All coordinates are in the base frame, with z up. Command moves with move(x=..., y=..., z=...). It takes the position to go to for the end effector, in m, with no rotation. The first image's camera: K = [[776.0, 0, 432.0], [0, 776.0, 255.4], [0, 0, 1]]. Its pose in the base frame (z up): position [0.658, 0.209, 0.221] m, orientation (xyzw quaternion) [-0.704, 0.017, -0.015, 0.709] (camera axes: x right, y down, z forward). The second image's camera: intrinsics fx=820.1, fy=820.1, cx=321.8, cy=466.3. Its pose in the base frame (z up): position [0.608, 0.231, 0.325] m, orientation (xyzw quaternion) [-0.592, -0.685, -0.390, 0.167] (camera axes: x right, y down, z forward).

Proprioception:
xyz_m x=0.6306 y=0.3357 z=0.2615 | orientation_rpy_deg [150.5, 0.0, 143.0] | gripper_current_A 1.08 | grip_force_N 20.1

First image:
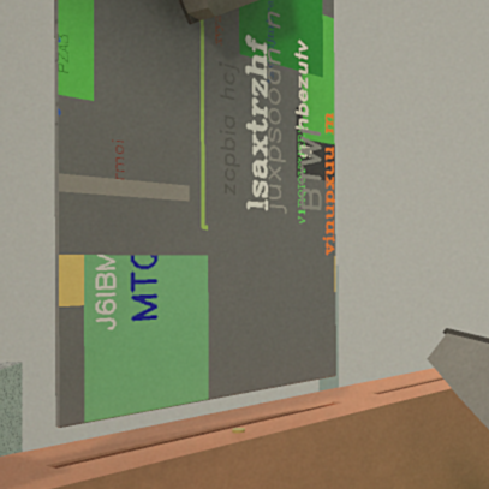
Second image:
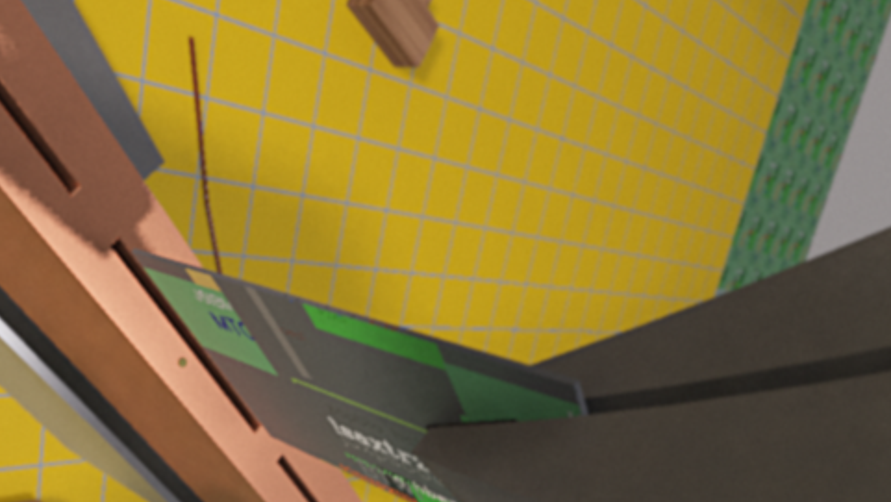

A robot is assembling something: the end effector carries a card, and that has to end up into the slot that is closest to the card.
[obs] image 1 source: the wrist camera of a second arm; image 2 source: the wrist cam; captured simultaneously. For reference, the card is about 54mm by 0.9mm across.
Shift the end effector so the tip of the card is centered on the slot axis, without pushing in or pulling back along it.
move(x=0.6306, y=0.3357, z=0.2615)
